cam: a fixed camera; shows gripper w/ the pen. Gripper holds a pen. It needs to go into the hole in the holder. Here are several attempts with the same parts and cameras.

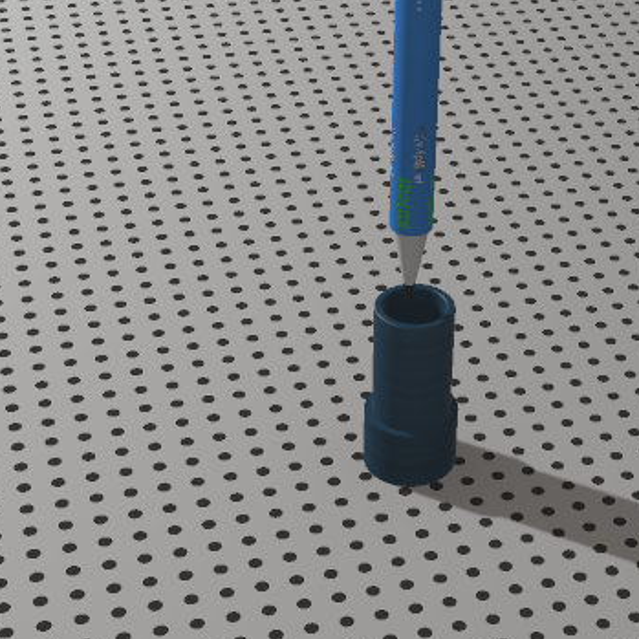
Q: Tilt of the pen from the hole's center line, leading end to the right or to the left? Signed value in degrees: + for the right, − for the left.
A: 0.0

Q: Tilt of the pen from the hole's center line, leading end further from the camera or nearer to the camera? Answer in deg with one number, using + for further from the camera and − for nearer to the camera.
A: 0.0

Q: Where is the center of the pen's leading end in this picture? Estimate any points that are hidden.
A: [408, 300]

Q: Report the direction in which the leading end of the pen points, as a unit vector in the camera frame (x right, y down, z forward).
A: [-0.09, 0.84, 0.54]

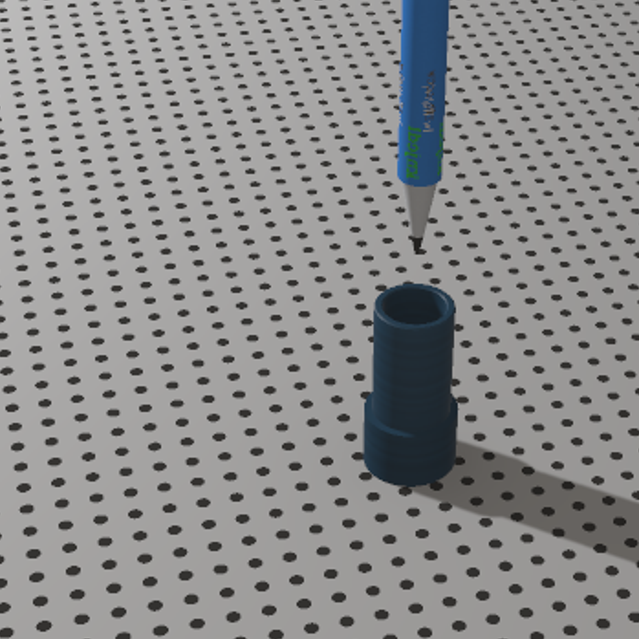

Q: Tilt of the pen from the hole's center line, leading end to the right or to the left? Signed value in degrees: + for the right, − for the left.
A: 0.0

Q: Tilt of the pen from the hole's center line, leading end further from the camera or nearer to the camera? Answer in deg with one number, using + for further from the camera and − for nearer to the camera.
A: 0.0

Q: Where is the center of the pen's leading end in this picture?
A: [416, 253]

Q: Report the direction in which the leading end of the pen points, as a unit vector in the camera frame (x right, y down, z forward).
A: [-0.09, 0.84, 0.54]

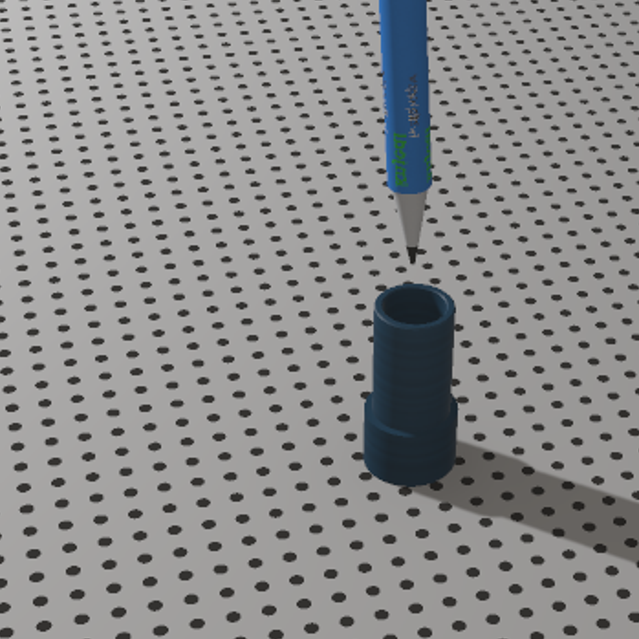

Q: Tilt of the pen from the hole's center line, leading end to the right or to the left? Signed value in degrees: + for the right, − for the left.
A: +3.6

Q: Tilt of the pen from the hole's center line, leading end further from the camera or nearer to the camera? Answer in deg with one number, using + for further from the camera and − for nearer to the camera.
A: -2.2

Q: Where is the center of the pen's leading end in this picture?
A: [412, 263]

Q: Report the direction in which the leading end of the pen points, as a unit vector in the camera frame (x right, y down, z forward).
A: [-0.03, 0.86, 0.51]

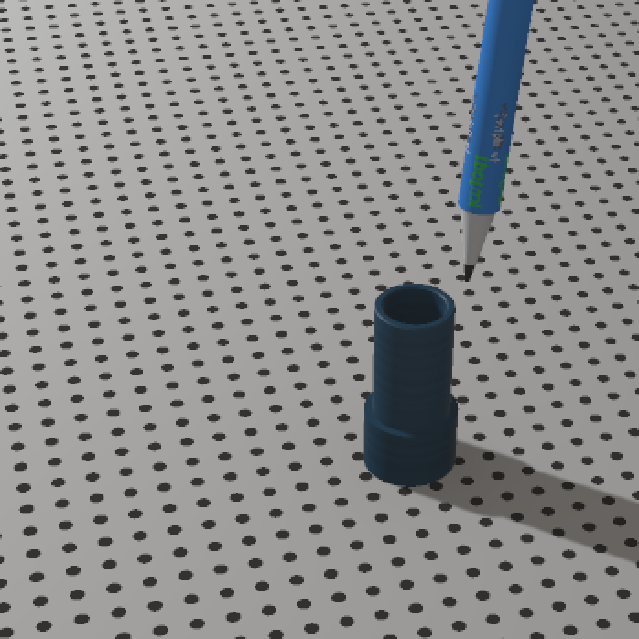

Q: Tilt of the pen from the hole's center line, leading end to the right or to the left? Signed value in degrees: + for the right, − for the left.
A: -5.0

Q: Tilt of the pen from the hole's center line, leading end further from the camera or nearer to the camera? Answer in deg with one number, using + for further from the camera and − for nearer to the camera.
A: -2.9

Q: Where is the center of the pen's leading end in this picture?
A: [467, 281]

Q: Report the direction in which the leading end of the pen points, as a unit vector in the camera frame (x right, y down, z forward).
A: [-0.18, 0.86, 0.48]

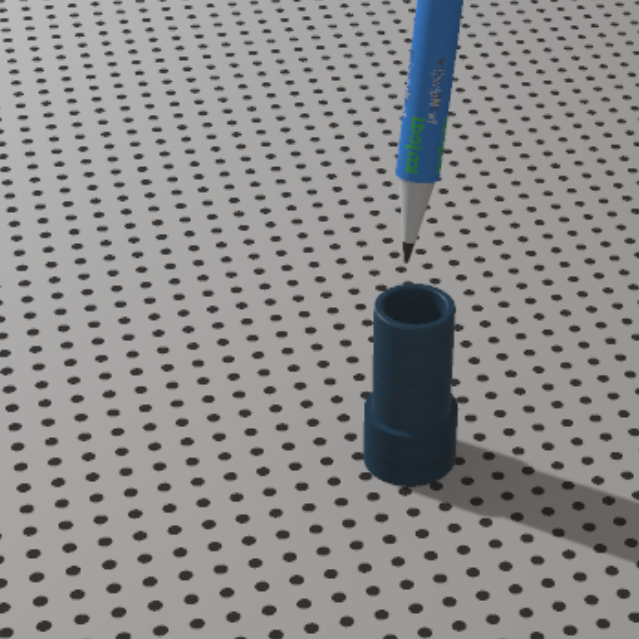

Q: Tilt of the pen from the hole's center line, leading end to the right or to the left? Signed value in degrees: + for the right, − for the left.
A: -5.1

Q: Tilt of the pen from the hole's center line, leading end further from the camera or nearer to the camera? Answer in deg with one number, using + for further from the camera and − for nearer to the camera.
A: -12.7

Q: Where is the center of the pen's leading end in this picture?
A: [406, 262]

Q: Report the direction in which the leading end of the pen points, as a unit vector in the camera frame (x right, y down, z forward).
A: [-0.16, 0.93, 0.33]

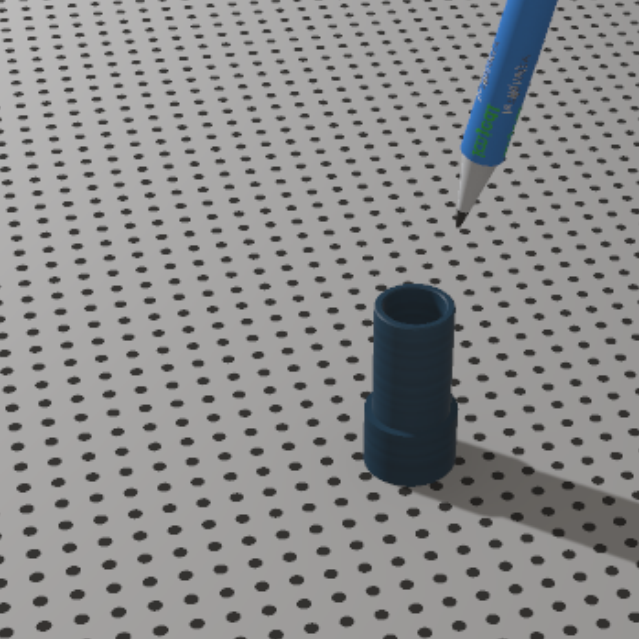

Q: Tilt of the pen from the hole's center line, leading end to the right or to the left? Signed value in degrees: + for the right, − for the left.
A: -12.4

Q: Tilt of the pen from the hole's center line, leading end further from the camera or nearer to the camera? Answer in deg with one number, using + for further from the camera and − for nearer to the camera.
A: +4.0

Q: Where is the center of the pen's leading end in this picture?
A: [457, 226]

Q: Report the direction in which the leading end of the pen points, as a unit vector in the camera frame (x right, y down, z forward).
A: [-0.31, 0.77, 0.56]

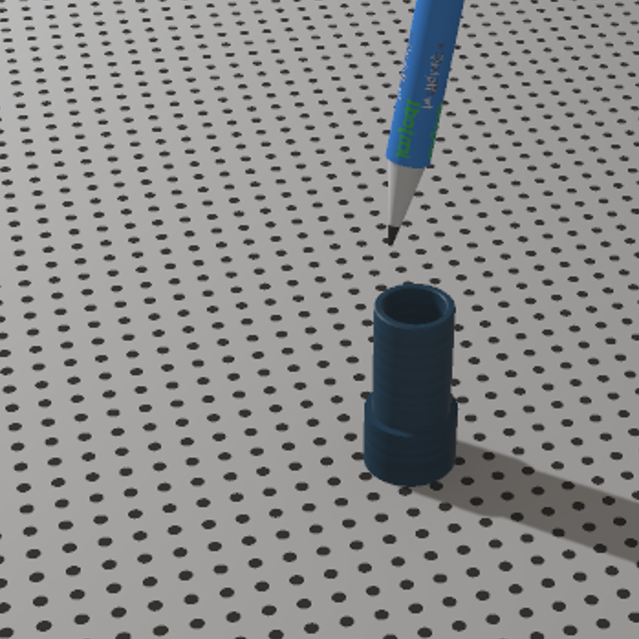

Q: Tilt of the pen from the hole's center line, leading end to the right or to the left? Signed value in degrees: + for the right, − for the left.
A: -9.1

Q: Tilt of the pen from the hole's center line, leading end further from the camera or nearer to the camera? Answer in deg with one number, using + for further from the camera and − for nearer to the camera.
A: -9.4

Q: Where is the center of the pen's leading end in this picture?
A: [390, 245]

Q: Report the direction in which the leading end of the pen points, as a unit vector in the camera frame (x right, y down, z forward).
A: [-0.23, 0.90, 0.37]

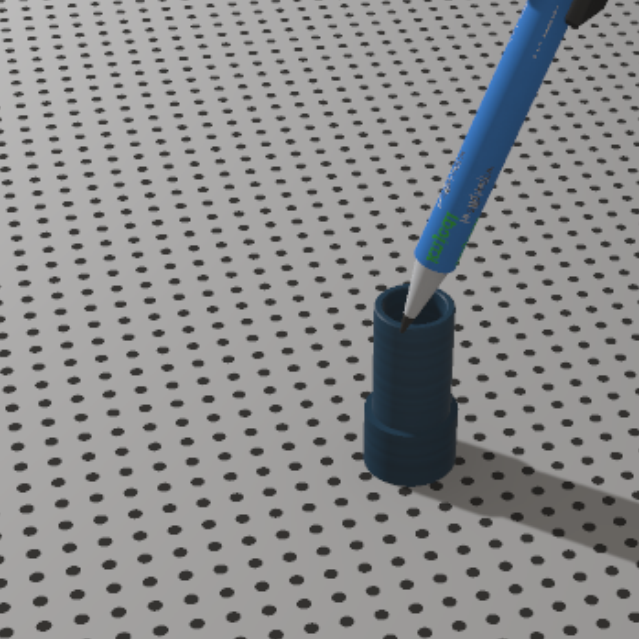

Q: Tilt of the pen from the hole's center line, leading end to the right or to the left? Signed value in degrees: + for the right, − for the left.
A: -19.1

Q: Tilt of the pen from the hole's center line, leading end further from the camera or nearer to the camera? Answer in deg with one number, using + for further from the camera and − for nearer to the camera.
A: -1.3

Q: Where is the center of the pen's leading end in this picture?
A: [401, 331]

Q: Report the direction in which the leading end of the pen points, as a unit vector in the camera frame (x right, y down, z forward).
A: [-0.41, 0.79, 0.45]
